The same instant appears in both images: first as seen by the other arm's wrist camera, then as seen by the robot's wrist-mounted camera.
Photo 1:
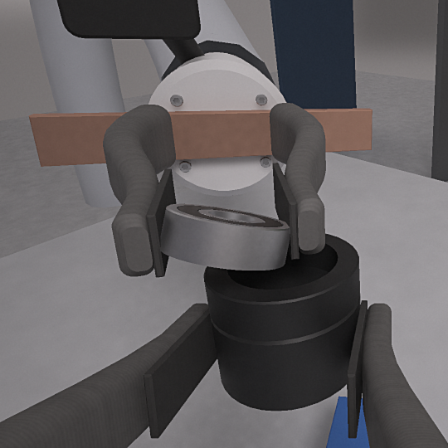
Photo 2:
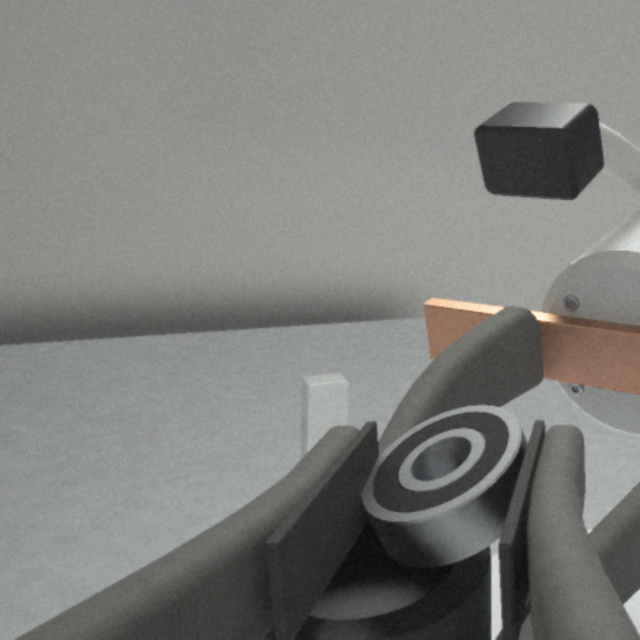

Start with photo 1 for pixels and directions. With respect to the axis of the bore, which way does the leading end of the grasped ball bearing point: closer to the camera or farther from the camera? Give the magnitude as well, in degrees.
13° closer
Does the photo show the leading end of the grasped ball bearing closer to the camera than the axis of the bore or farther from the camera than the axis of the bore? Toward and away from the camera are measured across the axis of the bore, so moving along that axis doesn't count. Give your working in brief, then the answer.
Photo 1: leading end at (224, 254), bore at (284, 261)
Photo 2: leading end at (461, 499), bore at (369, 560)
Let g be the gap along the axis, d the offset away from photo 1's camera, and s the offset to the right in photo 1
s ≈ -13.0 mm
In photo 1 it looks 3.2 mm out along the axis: 0.89 g + 0.45 d + 0.03 s = 3.2
In photo 2 it looks 6.6 mm out along the axis: 0.84 g - 0.5 d + 0.2 s = 6.6
Solving: g = 7.2 mm, d = -6.3 mm
=> Closer
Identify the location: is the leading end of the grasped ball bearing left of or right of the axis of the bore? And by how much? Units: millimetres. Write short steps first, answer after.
Leading end at (224, 254), bore at (284, 261)
Gap along the axis ≈ 7.2 mm
Pushed straight in, it lands at (228, 282)
Its miss has a component of 57.3 px left
Scale that way ≈ 4.43 px/mm
Offset = 57.3 / 4.43 = 12.9 mm
=> 12.9 mm left
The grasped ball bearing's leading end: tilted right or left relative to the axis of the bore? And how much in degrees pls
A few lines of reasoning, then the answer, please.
Leading end at (224, 254)
10 mm back along its center line: (233, 210)
If it were straight, that would be at (218, 212)
The difference has a component of 14.7 px right
At about 4.92 px/mm, that's 14.7 / 4.92 = 3.0 mm
Its rear end leans asin(3.0 / 10) = 17° that way, so its leading end points left
=> 17° left
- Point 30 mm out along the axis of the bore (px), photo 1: (272, 142)
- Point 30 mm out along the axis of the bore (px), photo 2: (362, 375)
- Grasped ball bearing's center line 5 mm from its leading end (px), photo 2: (449, 475)
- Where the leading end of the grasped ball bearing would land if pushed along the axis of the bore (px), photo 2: (461, 540)
